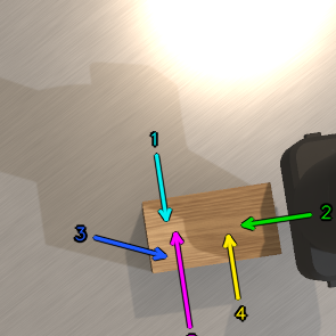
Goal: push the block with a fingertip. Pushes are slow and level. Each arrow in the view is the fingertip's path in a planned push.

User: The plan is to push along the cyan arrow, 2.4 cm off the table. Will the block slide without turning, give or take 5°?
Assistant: No
